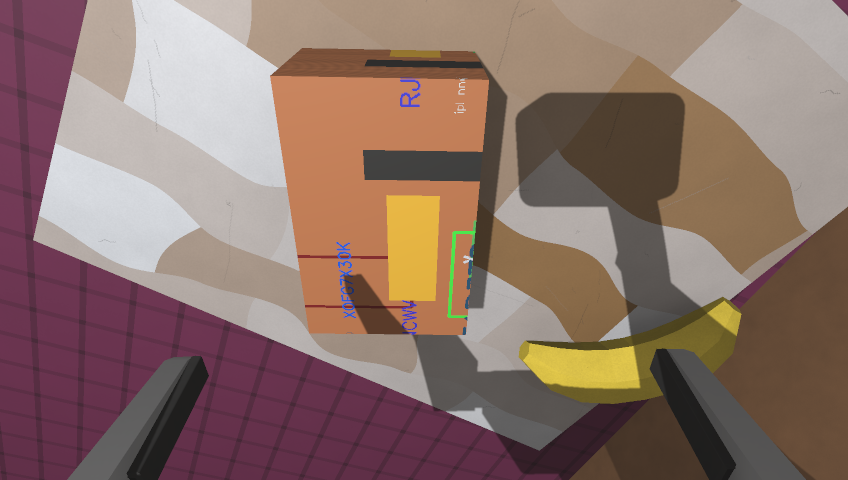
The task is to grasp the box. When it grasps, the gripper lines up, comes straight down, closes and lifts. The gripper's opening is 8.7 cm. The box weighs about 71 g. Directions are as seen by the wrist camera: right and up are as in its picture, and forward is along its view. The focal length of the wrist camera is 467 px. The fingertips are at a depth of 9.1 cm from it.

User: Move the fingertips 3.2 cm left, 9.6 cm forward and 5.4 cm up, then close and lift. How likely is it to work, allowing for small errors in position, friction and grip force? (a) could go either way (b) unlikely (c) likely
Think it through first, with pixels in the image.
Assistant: Open fingertips: (238, 167) and (455, 163)
Their height above the table: 1.1 cm
Way in: a finger hits the box at (466, 193).
Answer: b

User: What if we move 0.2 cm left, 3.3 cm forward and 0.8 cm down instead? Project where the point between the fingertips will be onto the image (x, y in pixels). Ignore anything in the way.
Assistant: (418, 358)
